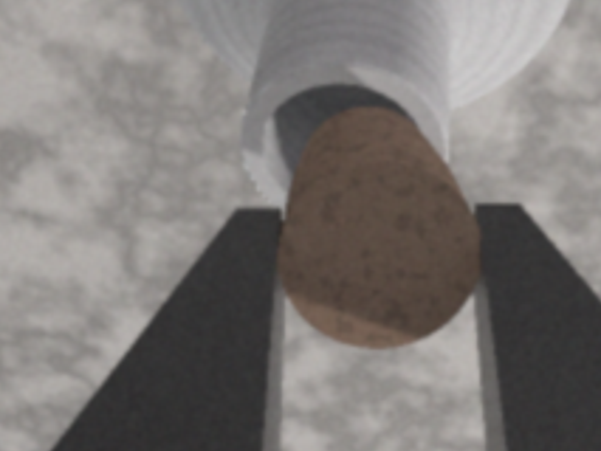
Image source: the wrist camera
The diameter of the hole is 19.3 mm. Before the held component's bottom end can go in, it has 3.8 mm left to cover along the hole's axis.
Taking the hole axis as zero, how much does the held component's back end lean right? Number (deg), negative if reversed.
5
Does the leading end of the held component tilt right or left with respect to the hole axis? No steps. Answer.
Left
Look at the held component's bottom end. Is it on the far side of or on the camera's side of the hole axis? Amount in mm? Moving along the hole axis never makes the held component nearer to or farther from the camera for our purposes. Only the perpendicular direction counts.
0 mm
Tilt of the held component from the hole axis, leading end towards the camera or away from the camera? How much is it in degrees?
Away, 19°
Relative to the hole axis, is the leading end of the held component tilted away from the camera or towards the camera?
Away
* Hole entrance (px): [343, 151]
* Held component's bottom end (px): [367, 171]
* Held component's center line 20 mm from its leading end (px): [377, 240]
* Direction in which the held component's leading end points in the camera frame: [-0.06, -0.31, 0.95]
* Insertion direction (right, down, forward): [0.06, -0.59, 0.80]
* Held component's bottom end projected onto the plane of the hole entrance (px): [369, 151]
